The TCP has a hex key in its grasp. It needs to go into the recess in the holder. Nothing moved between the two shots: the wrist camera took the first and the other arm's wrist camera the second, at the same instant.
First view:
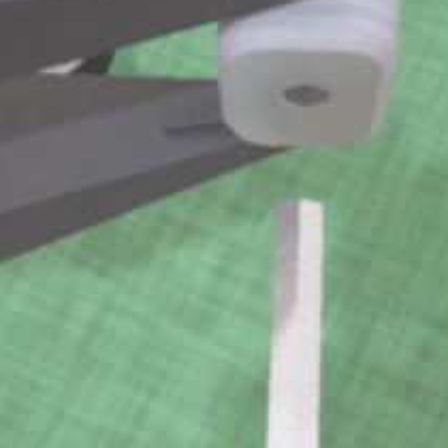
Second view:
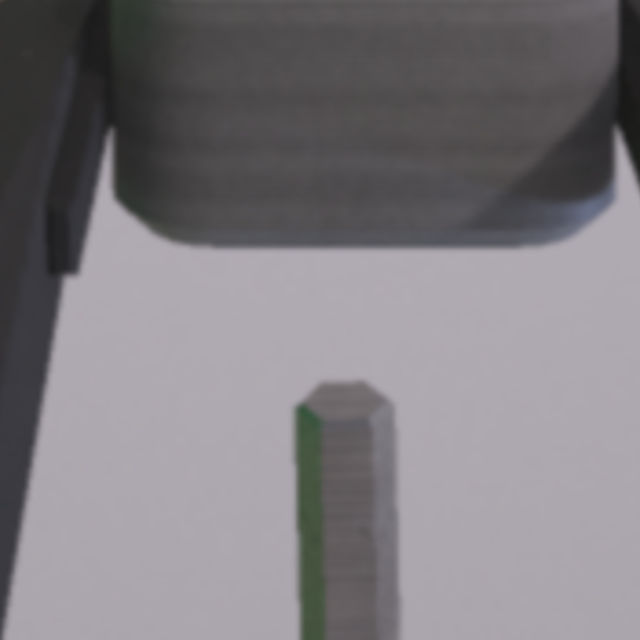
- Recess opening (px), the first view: (306,99)
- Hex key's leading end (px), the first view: (299,206)
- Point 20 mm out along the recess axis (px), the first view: (300,239)
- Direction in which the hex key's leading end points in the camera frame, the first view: [0.05, -0.94, 0.33]
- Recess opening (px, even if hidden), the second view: (379,188)
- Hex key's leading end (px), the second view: (344,400)
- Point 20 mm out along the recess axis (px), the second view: (379,476)
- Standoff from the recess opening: 0.014 m
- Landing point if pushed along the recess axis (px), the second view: (344,190)
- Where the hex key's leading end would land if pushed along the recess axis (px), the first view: (303,106)
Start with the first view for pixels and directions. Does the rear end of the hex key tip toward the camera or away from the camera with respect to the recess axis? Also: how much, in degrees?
Toward, 1.4°
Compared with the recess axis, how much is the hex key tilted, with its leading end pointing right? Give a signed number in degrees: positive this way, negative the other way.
-0.5
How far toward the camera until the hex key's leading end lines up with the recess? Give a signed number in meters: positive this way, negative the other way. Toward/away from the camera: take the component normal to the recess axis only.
0.002
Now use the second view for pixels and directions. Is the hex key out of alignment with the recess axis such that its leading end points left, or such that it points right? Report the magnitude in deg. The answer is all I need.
Left, 1.4°
